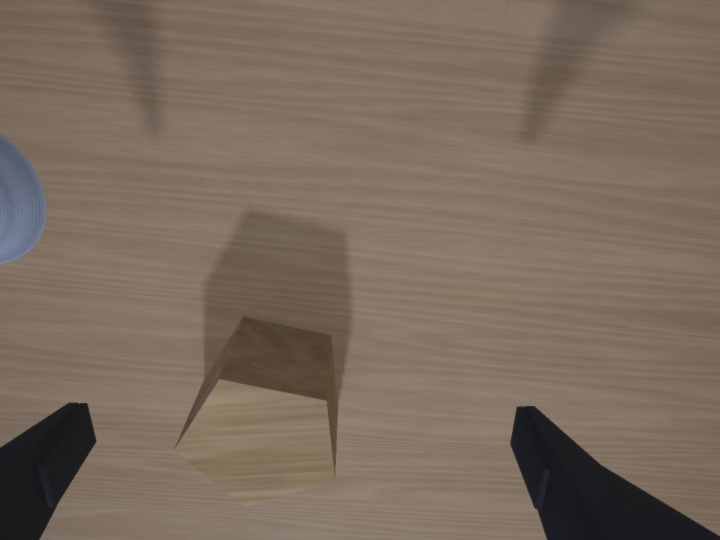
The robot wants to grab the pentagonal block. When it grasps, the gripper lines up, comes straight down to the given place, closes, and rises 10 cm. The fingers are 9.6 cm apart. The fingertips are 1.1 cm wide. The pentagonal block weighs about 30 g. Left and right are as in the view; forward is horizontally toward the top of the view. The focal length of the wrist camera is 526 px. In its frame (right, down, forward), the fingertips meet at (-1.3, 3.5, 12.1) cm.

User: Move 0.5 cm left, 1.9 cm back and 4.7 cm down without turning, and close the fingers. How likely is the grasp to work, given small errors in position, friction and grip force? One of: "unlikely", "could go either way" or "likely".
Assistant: likely

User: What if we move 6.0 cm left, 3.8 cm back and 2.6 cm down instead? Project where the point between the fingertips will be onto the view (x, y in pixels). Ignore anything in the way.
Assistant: (119, 465)

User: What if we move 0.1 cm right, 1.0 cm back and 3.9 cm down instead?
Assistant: (321, 361)

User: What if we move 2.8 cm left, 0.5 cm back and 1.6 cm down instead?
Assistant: (203, 397)
